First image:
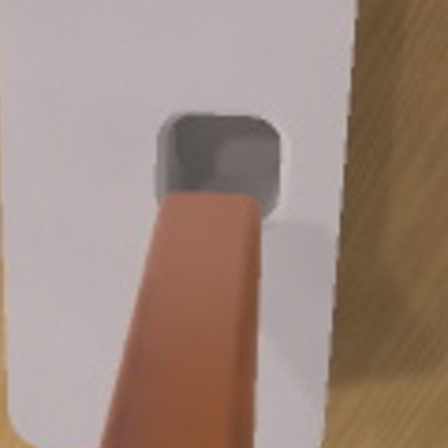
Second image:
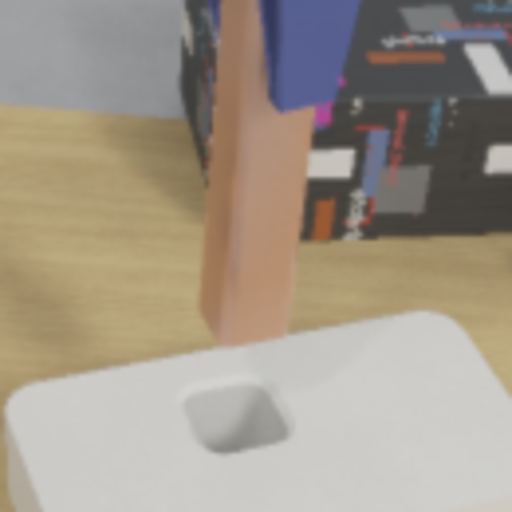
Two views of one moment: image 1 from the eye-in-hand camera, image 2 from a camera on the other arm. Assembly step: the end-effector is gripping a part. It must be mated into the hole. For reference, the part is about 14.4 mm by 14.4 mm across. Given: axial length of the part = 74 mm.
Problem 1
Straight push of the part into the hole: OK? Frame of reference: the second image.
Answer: Yes. It's lined up and straight, so guide it straight in.
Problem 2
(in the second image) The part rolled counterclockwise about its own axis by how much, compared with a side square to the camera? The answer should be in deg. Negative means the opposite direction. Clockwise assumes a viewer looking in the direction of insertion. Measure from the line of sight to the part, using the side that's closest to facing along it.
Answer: 26
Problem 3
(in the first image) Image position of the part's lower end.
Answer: (210, 238)
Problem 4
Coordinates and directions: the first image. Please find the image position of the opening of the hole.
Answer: (222, 172)
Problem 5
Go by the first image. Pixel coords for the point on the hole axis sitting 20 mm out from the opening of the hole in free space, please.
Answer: (215, 228)
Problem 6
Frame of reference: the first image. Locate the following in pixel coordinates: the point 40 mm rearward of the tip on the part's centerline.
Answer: (186, 414)
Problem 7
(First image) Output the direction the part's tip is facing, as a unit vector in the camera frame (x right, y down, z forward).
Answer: [0.11, -0.32, 0.94]
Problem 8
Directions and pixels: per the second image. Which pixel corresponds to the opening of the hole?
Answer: (235, 412)
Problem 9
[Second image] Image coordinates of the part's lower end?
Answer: (242, 320)
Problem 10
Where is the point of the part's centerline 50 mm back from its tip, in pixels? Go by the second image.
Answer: (264, 98)
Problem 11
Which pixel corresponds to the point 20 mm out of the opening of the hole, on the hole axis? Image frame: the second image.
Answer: (243, 336)
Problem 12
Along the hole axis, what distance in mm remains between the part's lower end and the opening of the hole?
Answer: 24.7 mm
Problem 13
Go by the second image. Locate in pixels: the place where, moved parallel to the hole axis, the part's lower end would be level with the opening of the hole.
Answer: (232, 415)
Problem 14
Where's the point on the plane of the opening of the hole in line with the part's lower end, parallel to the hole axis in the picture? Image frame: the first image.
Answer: (218, 167)
